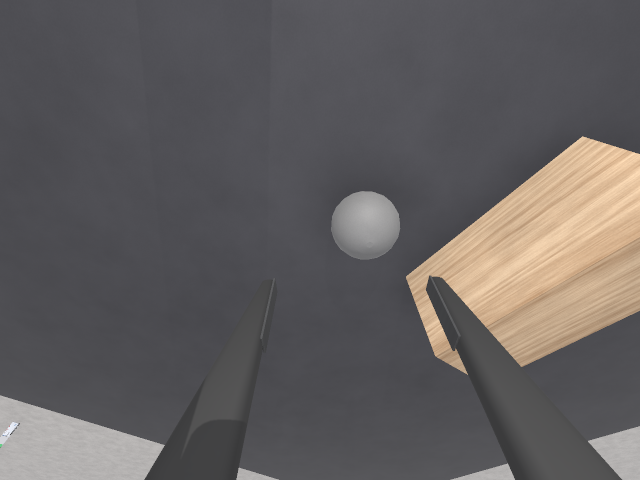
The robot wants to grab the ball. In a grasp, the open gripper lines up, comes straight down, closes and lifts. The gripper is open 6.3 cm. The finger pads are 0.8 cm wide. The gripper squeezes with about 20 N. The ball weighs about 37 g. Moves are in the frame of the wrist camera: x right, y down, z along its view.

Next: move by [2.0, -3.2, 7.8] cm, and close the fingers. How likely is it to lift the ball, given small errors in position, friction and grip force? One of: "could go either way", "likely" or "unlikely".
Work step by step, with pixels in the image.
Open fingertips: [322, 220] and [412, 218]
Their height above the table: 2.9 cm
Way in: clear.
The fingers overlap it by 2.0 cm from their tips.
Width at the pads: 4.7 cm
Once gripped, the pads press on it about 15° from head-on.
Weight: about 37 g
Center of mass: [364, 225], 0.7 cm horizontally from the middle of where it's gripped
The pads can hold that.
Answer: likely
